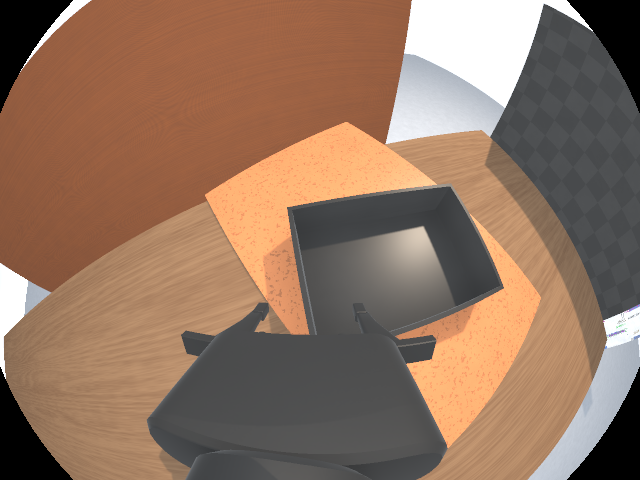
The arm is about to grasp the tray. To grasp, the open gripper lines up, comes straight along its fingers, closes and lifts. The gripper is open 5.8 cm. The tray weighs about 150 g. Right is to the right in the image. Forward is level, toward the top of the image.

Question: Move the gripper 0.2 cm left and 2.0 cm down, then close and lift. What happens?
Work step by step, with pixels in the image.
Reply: Open fingertips: (273, 311) and (347, 311)
Their height above the table: 2.8 cm
Way in: clear.
The fingers overlap it by 2.2 cm from their tips.
Width at the pads: 0.6 cm
Once gripped, the pads press on it head-on.
Weight: about 150 g
Center of mass: (395, 263)
The pads can hold that.
Answer: It's held firmly, and lifts cleanly.

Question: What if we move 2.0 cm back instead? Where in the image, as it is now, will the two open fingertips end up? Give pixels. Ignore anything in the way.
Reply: (267, 335) and (353, 336)

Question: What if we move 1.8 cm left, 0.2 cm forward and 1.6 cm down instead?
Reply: (252, 306) and (326, 309)

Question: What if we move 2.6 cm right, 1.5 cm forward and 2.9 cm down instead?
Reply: (308, 297) and (377, 295)

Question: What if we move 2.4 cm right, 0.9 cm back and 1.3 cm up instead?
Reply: (299, 319) and (391, 316)
